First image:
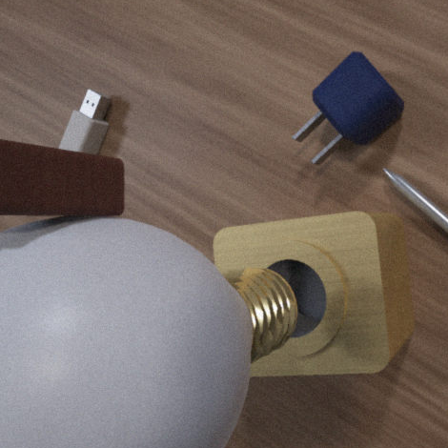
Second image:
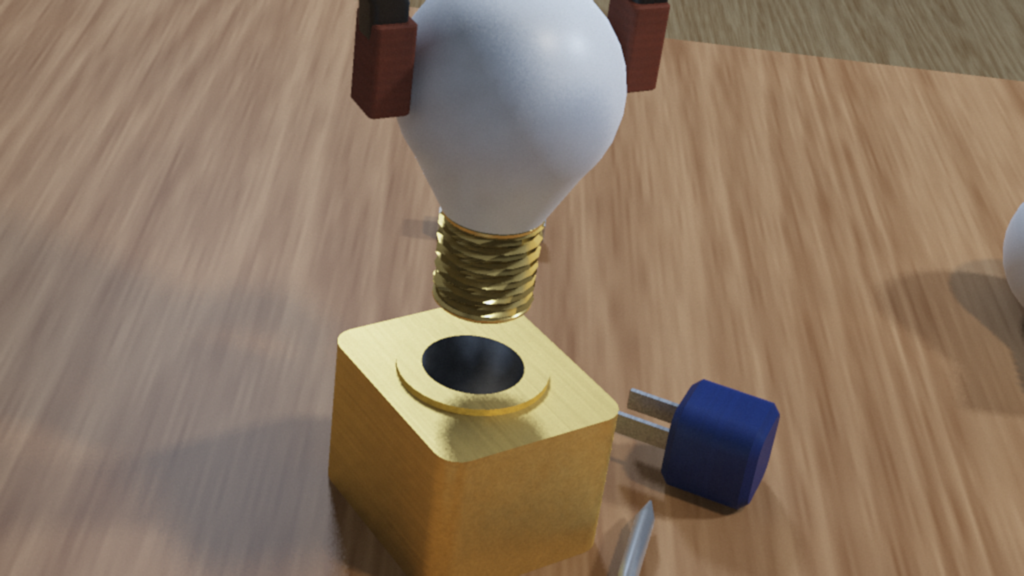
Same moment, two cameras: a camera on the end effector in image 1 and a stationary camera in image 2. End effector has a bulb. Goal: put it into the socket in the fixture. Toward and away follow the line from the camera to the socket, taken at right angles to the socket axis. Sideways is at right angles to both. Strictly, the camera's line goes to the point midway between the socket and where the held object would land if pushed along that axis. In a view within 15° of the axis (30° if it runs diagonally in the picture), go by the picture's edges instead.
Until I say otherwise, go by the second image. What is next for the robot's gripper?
It's lined up and straight, so slide it straight in.
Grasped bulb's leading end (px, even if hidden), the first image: (259, 309)
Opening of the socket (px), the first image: (289, 298)
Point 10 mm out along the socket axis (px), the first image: (275, 303)
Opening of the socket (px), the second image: (473, 363)
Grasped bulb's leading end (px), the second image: (481, 298)
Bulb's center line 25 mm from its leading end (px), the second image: (493, 210)
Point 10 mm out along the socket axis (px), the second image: (477, 331)
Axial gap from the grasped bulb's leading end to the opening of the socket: 19.9 mm
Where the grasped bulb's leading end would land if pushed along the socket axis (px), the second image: (473, 363)
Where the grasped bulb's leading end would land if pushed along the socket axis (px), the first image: (289, 298)
